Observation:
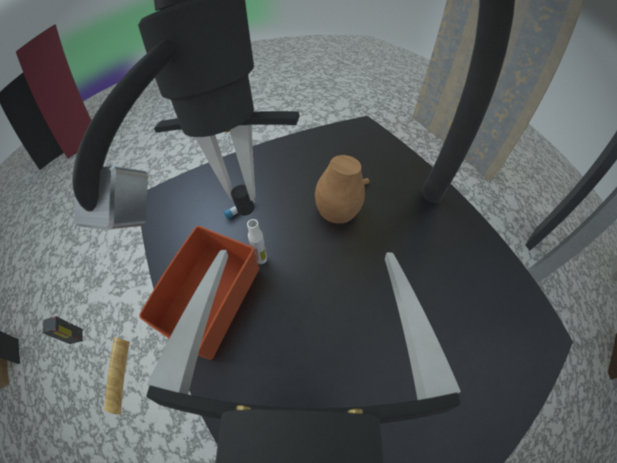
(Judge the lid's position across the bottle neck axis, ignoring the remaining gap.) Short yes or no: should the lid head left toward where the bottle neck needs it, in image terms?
No
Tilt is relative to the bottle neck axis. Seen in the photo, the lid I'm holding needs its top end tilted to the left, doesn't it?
No
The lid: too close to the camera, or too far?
Too close
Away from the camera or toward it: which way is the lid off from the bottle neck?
toward
